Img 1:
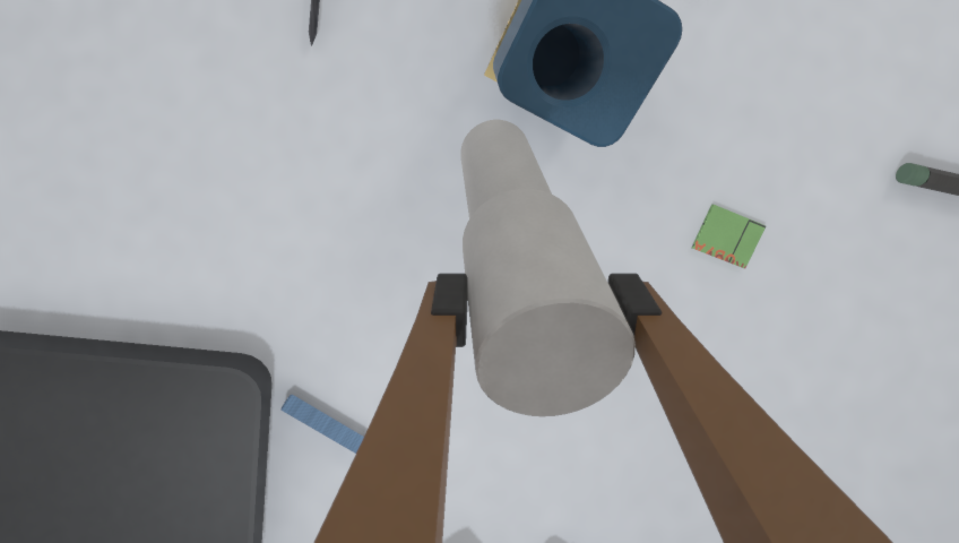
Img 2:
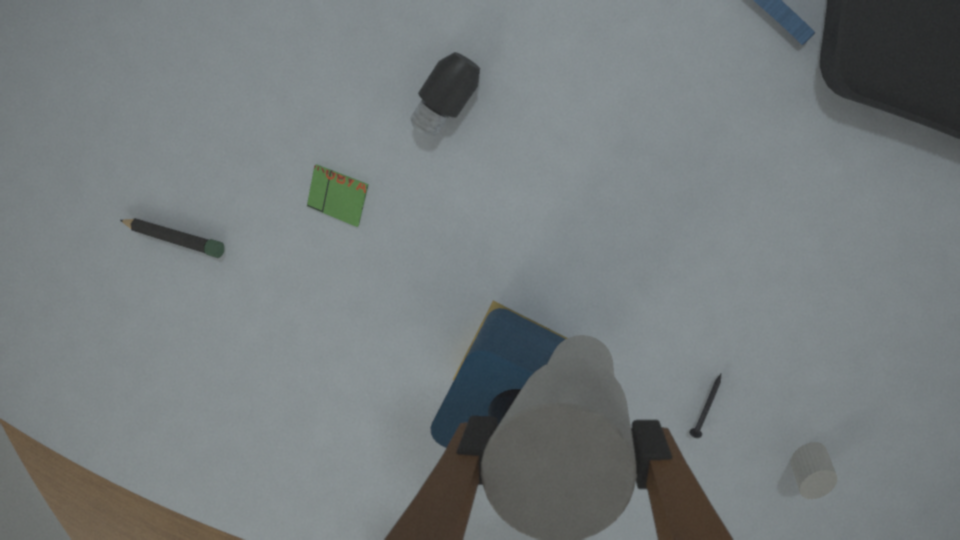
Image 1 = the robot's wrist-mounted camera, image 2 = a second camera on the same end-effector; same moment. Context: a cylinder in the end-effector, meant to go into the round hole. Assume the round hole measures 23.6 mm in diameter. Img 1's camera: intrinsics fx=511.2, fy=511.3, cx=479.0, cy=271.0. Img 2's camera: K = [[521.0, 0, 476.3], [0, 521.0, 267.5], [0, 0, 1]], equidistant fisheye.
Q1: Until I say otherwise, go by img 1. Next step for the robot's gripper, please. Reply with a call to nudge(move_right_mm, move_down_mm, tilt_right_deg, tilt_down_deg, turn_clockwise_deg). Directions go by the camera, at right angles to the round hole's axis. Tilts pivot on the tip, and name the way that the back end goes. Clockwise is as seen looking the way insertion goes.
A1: nudge(24.3, -26.6, -5, -9, 0)
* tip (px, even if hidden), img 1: [494, 151]
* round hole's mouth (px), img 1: [569, 63]
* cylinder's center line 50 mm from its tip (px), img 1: [515, 224]
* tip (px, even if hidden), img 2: [582, 365]
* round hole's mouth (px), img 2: [516, 417]
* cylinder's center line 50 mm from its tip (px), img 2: [574, 403]
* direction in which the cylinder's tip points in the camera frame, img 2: [0.24, -0.02, 0.97]
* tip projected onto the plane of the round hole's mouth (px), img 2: [581, 356]
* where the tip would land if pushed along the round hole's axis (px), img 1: [493, 145]
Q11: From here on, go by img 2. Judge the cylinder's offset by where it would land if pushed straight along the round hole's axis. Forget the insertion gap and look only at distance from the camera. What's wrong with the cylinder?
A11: Too close to the camera.
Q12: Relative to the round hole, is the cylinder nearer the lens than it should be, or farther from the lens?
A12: Nearer
